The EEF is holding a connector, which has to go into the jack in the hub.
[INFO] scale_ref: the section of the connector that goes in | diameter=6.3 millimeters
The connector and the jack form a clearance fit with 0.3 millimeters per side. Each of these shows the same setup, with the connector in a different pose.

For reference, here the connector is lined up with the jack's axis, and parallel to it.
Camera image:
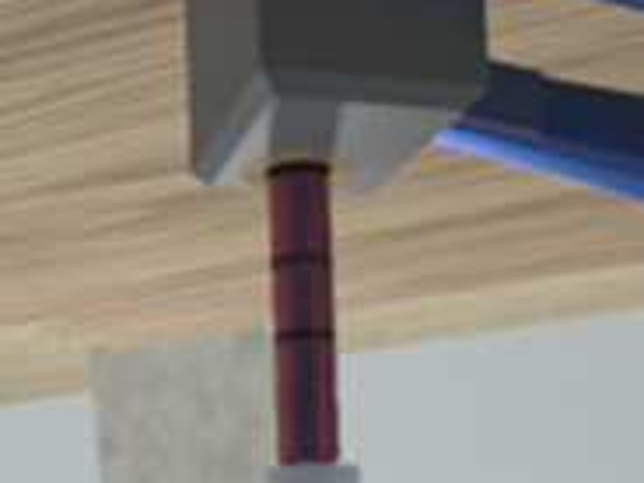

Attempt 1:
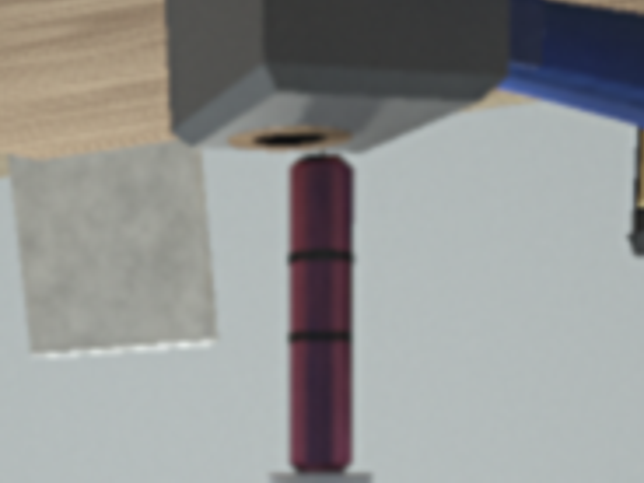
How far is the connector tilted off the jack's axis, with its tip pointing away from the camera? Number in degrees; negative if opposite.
+4

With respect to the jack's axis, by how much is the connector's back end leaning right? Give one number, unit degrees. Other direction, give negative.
-2

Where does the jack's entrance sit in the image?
(290, 139)

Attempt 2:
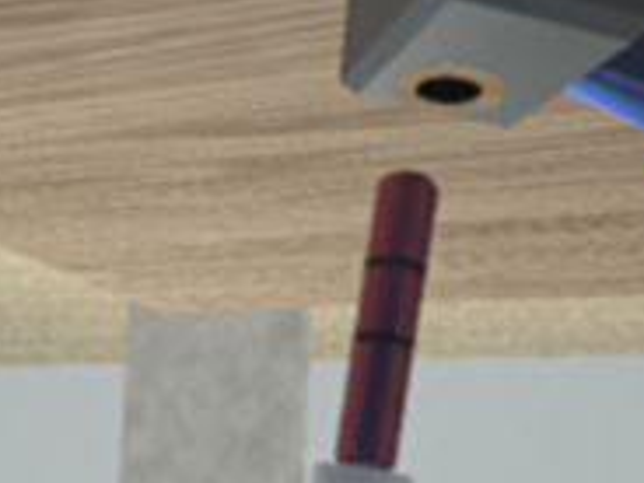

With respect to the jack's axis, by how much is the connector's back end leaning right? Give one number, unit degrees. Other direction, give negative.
-3

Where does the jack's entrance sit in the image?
(448, 90)
